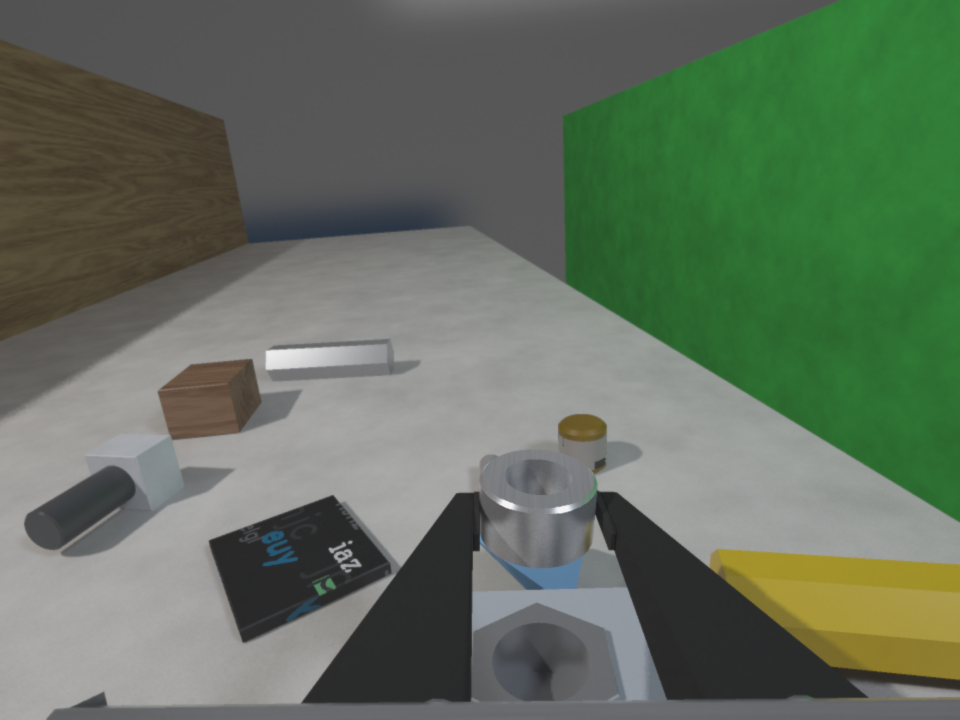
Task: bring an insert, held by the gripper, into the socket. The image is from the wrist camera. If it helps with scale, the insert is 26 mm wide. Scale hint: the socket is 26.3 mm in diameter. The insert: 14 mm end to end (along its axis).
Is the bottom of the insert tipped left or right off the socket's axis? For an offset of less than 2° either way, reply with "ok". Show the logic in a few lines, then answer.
Bottom at [535, 529]
10 mm back along its center line: [537, 492]
If it were straight, that would be at [534, 491]
The difference has a component of 3.0 px right
At about 4.48 px/mm, that's 3.0 / 4.48 = 0.7 mm
Its tail end leans asin(0.7 / 10) = 4° that way, so its bottom points left
Answer: left

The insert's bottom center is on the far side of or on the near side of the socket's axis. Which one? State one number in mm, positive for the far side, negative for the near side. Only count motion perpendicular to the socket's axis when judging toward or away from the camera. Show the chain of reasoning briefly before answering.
Bottom at [535, 529], socket at [540, 660]
Gap along the axis ≈ 45.8 mm
Pushed straight in, it lands at [542, 680]
Its miss has a component of 20.7 px to the near side
Scale that way ≈ 3.22 px/mm
Offset = 20.7 / 3.22 = 6.4 mm
Answer: -6.4

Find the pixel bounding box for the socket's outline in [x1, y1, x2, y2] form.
[492, 622, 590, 703]

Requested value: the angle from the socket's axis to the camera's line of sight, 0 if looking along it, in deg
43°

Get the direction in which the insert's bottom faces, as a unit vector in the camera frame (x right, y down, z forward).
[0.00, 0.94, 0.35]

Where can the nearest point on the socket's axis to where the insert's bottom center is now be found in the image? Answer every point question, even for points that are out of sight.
[534, 513]

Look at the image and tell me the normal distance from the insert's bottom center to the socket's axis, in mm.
6.4 mm
